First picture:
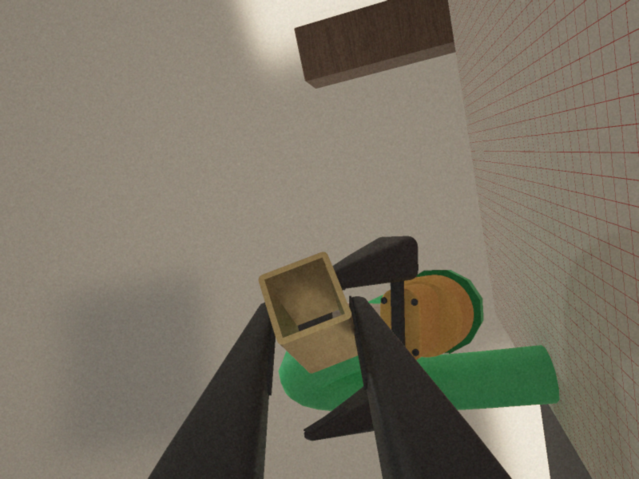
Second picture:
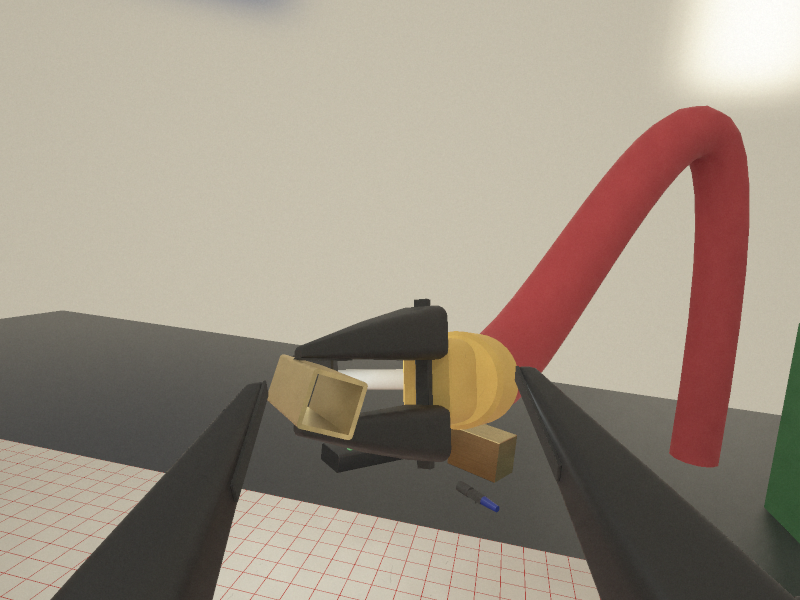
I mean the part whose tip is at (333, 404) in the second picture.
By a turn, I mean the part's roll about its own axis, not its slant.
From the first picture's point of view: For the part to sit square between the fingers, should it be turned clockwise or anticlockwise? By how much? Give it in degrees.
16 degrees clockwise
